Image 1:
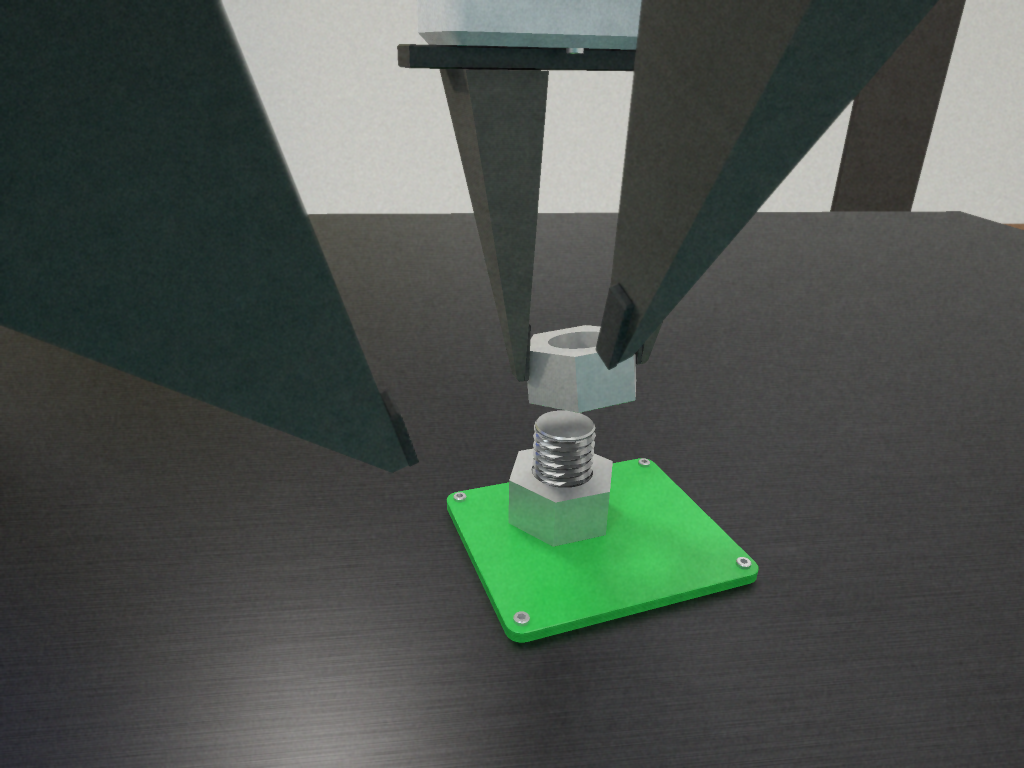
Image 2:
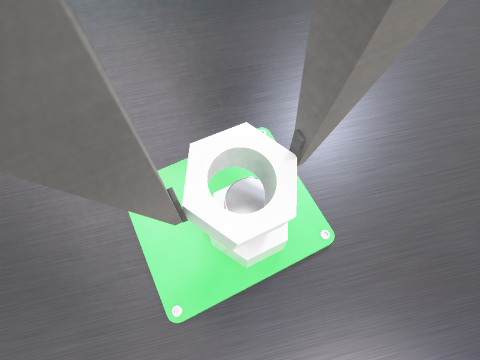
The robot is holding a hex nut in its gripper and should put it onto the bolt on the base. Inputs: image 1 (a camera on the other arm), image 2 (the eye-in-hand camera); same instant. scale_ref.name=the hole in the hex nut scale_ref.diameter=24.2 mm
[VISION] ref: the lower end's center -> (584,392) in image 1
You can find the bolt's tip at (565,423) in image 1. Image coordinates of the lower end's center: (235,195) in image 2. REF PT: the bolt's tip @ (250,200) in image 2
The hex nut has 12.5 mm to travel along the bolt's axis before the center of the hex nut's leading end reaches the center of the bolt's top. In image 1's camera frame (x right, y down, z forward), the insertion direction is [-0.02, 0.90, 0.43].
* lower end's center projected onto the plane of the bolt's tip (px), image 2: (236,206)
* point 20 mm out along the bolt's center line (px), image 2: (252,181)
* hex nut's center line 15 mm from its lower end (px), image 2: (240,184)
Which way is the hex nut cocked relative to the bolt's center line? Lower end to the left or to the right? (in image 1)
right
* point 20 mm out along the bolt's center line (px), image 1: (567,376)
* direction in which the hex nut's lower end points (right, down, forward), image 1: [0.09, 0.95, 0.31]
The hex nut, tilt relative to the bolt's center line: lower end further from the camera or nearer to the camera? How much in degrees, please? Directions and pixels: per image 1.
nearer, 7°
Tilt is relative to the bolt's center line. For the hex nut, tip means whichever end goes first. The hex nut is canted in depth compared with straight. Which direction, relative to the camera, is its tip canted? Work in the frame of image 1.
Toward the camera
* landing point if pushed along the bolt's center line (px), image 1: (581,421)
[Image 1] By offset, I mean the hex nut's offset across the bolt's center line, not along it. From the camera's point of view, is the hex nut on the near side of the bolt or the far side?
The far side.
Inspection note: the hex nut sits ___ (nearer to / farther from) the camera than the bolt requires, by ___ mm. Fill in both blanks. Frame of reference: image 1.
Farther from, 2.7 mm
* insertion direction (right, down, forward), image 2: [0.00, 0.42, 0.91]
